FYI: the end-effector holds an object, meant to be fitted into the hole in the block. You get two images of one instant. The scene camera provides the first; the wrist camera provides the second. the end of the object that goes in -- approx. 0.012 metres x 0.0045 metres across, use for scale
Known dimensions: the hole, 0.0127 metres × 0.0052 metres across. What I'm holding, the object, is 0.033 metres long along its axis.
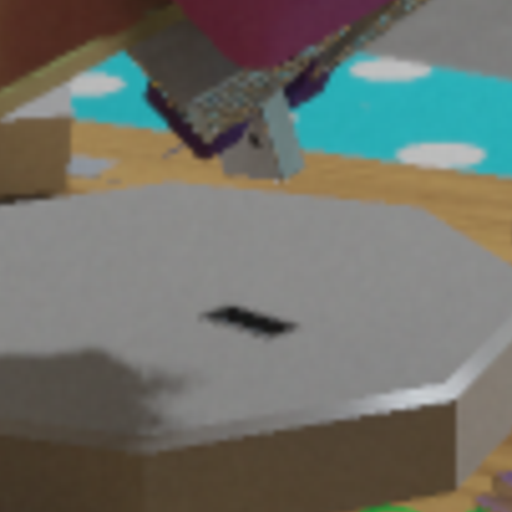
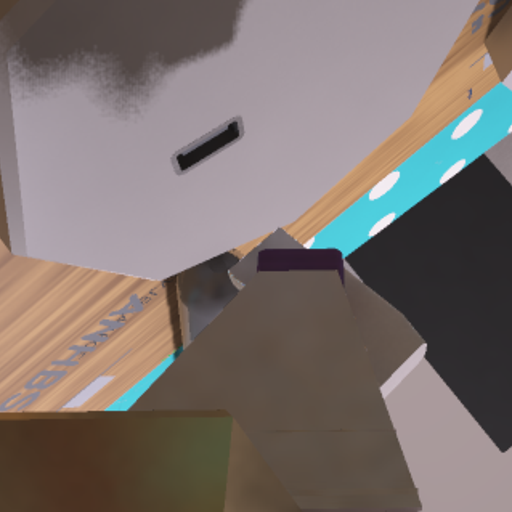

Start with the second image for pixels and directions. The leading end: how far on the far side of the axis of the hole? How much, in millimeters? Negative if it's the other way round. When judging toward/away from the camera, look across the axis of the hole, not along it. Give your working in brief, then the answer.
The second image: leading end at [255, 255], hole at [208, 145]
The first image: leading end at [265, 172], hole at [249, 321]
Let g be the gap along the axis, d the offset away from the second image's camera, and s the offset to the right in the second image
s ≈ -5.5 mm
In the second image it looks 17.9 mm out along the axis: 0.87 g + 0.5 d + 0.01 s = 17.9
In the first image it looks 2.6 mm across the axis (right is positive): 0.57 d - 0.82 s = 2.6
Solving: g = 22.6 mm, d = -3.4 mm
Final answer: -3.4
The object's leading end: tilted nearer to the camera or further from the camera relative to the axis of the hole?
Further
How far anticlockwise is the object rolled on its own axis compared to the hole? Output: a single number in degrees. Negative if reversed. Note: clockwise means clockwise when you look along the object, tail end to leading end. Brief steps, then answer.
Across its leading end, its midline runs from [229, 277] to [281, 233]
Matched to the hole, that would run from [229, 278] to [281, 232]
So it's rolled about 2° clockwise
Final answer: -2
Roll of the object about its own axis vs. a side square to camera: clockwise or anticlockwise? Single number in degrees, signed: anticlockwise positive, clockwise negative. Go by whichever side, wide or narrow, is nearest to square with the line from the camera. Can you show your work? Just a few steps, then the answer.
Across its leading end, its midline runs from [229, 277] to [281, 233]
Square to the camera, that would run from [233, 282] to [278, 228]
So it's rolled about 17° clockwise
Final answer: -17
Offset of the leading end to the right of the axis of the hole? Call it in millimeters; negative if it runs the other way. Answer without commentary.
-5.5
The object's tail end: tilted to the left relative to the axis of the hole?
No
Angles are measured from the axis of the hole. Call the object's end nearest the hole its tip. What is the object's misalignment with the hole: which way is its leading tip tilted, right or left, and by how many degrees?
Left, 11 degrees
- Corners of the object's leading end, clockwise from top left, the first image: [223, 176], [247, 161], [307, 167], [283, 182]
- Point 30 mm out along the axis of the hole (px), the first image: [244, 106]
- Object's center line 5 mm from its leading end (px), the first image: [254, 137]
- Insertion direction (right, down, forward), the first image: [0.01, 0.97, 0.25]
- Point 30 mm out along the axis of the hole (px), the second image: [310, 272]
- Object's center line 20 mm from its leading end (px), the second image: [340, 325]
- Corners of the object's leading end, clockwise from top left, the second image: [226, 270], [279, 225], [283, 240], [232, 284]
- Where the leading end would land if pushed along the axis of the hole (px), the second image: [177, 156]
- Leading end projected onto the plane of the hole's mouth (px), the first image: [268, 336]
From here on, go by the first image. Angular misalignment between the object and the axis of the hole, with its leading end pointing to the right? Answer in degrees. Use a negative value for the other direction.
15
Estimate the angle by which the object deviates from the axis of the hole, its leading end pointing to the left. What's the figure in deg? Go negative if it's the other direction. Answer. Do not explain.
-15
